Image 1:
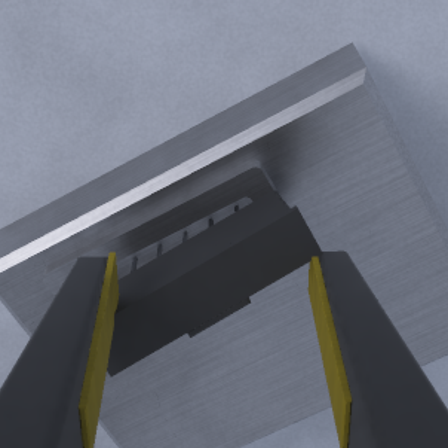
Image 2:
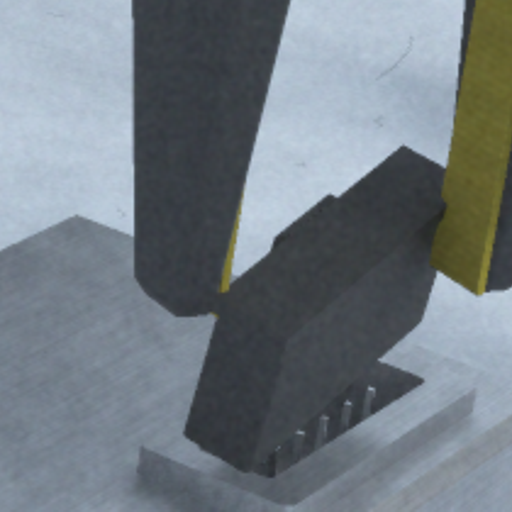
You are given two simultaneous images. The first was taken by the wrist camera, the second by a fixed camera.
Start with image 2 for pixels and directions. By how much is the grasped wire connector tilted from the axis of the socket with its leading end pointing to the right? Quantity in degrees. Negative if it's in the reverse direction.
-5
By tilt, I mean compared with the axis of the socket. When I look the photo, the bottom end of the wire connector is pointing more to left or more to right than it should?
left
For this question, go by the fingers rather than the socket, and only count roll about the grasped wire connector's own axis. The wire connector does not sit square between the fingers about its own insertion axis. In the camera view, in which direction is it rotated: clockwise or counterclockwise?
Counterclockwise
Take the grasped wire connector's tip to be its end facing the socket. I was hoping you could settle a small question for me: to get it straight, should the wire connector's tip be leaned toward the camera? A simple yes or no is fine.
Yes
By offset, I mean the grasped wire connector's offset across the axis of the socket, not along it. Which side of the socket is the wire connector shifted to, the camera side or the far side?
The camera side, 5.9 mm.
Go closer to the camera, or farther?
Farther.
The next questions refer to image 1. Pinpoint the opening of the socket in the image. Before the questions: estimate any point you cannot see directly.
[170, 258]
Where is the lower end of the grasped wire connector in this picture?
[195, 259]
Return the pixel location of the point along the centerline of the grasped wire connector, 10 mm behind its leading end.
[199, 275]
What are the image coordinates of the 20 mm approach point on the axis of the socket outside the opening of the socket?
[165, 317]
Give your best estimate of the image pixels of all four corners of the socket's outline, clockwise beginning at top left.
[72, 284], [248, 195], [271, 232], [98, 318]
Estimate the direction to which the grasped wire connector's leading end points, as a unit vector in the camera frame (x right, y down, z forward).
[-0.12, -0.18, 0.98]
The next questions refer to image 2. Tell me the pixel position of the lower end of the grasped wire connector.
[305, 377]
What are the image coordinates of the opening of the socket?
[315, 412]
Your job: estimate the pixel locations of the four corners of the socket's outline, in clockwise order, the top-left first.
[194, 448], [355, 351], [428, 379], [270, 479]
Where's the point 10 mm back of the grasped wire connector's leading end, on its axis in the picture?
[326, 307]
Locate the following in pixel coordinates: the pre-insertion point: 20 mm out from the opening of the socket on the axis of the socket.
[347, 250]
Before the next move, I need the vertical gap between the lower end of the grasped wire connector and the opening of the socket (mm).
6.5
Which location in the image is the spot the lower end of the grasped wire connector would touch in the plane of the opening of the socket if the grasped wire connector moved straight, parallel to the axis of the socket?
[294, 430]
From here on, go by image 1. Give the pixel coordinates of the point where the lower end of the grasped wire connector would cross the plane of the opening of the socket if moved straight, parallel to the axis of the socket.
[196, 243]
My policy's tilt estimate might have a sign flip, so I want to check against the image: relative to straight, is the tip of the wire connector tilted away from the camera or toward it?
The tip is tilted away from the camera.
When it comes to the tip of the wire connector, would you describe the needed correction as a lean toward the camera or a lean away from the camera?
Toward
